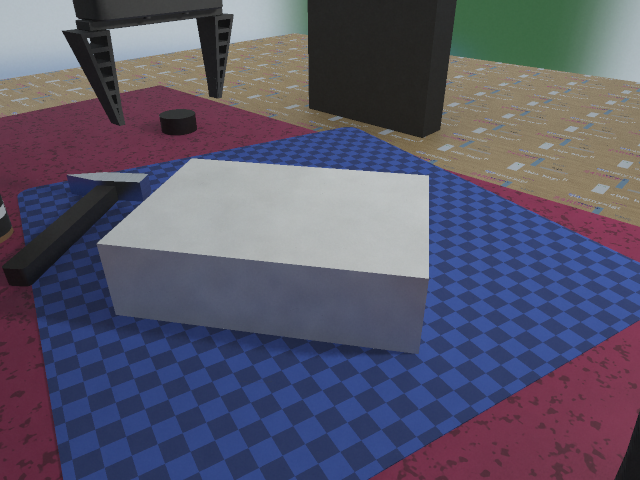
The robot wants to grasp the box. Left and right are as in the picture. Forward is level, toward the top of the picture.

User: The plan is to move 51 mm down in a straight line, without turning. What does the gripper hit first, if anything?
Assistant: Nothing
